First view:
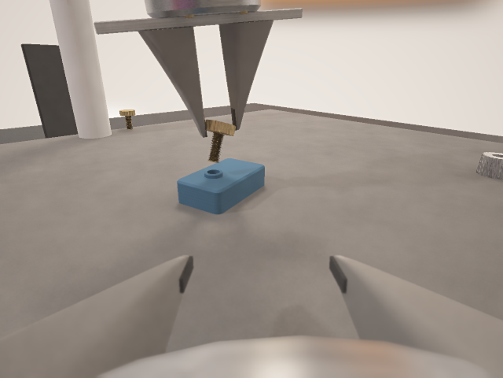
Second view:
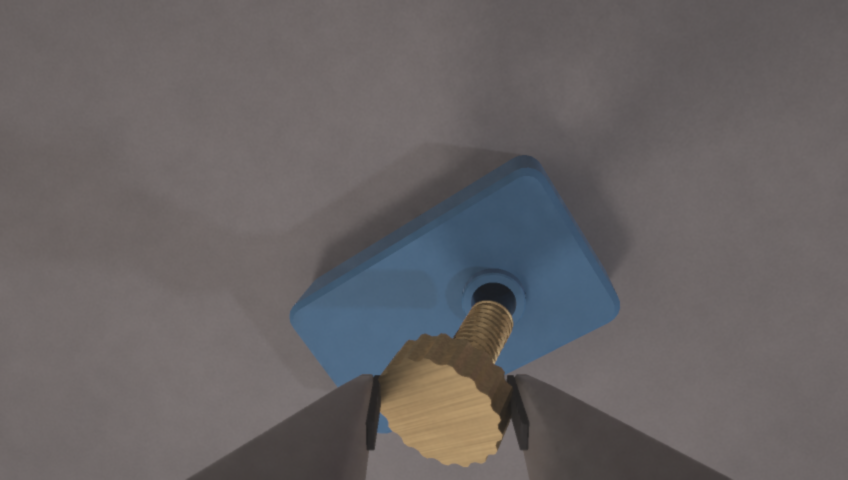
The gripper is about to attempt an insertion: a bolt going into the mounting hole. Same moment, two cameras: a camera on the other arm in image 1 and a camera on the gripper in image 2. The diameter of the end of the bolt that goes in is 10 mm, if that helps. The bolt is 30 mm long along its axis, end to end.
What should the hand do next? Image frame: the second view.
Swing the bolt's back end 17.3° right and 10.9° to the near side, pivoting on its tip. Then slide it straight in.
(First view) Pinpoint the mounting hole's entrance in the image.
(213, 171)
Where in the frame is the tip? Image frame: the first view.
(213, 161)
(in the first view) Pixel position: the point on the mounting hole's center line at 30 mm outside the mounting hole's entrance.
(211, 134)
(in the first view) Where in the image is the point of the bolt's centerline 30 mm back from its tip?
(220, 123)
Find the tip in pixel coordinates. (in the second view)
(492, 318)
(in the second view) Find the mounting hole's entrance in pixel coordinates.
(493, 303)
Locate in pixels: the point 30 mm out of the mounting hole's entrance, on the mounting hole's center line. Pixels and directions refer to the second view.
(491, 369)
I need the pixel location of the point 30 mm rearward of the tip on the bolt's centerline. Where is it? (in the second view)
(437, 412)
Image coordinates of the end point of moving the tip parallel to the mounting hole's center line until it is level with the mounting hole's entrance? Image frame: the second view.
(492, 303)
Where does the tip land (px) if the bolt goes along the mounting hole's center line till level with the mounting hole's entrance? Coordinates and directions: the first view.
(213, 171)
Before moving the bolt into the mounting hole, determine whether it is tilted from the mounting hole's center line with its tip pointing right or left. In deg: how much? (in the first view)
Left, 13.0°
